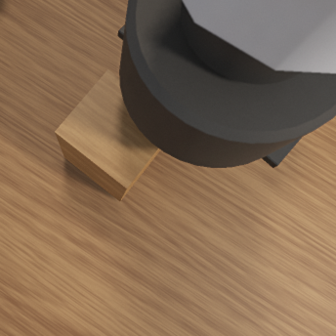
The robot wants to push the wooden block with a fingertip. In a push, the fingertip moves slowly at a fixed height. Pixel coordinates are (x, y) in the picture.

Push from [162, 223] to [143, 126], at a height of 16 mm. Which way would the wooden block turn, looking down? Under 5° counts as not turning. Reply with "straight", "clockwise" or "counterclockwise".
counterclockwise
